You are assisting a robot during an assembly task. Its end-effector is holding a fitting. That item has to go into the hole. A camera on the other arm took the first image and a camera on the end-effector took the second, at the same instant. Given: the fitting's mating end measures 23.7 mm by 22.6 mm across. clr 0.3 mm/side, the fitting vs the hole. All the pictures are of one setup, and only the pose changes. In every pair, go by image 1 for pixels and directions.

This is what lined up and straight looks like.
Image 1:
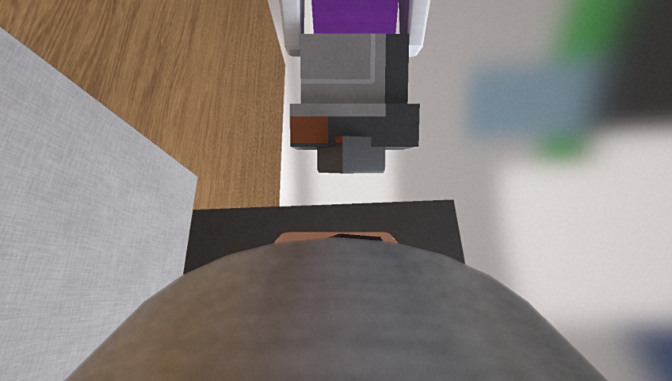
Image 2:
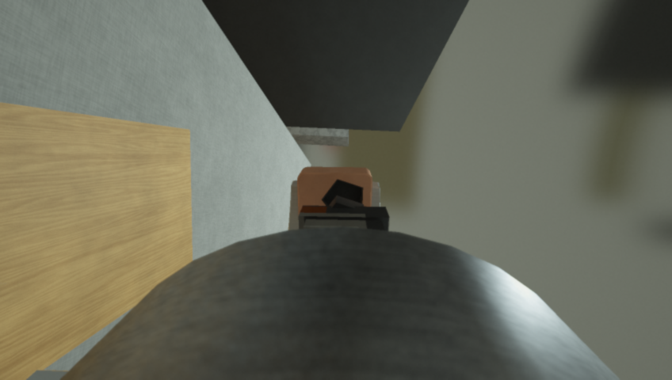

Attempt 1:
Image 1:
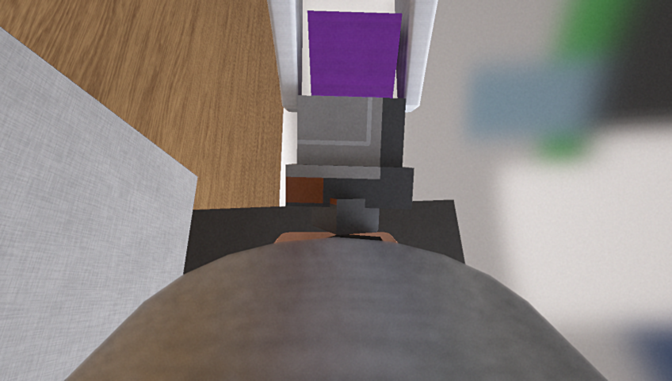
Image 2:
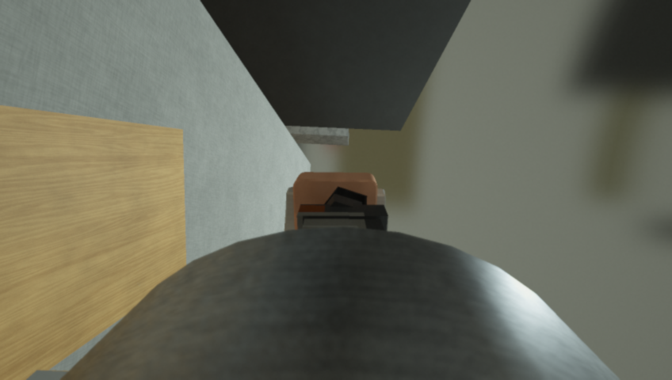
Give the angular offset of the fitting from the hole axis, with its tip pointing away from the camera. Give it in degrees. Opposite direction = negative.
1
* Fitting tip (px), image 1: (346, 226)

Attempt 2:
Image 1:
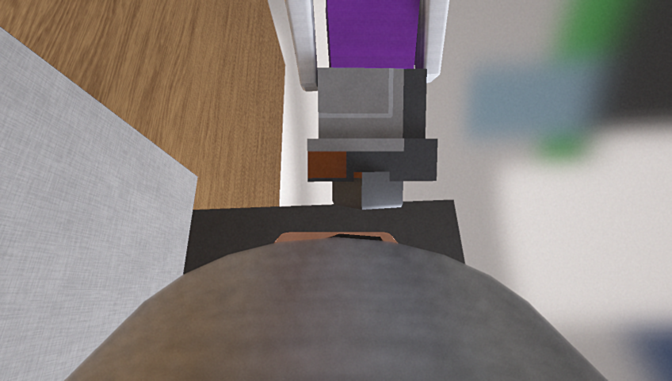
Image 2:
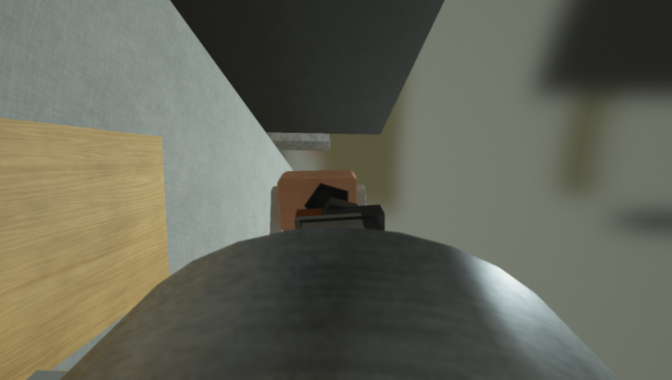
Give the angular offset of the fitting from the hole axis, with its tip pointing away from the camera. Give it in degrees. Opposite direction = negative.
0
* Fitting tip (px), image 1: (368, 204)

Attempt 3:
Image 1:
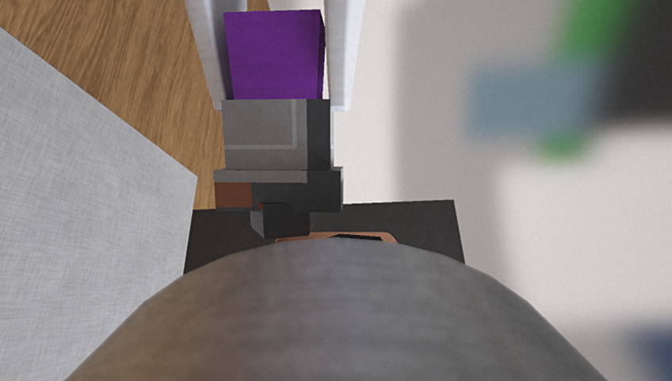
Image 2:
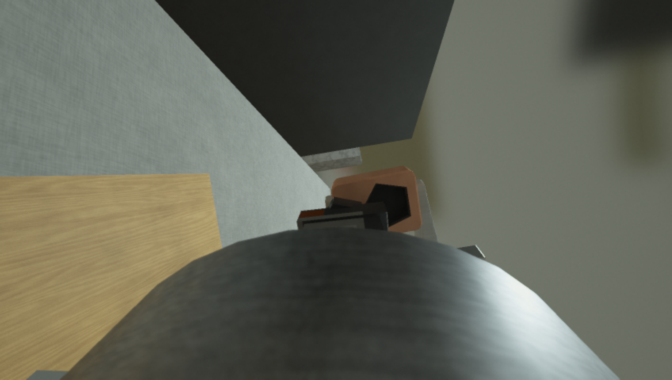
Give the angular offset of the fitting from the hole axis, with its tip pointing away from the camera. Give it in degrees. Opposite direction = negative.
4
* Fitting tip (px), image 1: (285, 228)
